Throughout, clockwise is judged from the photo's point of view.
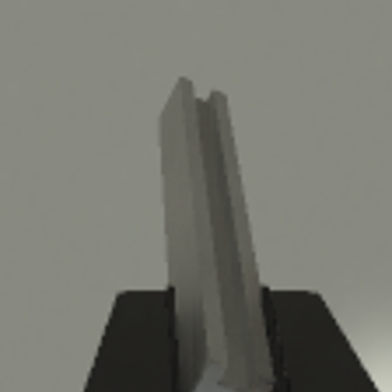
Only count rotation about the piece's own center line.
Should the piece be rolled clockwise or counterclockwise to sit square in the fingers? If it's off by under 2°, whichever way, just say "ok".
Counterclockwise

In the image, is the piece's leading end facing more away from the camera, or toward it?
Away
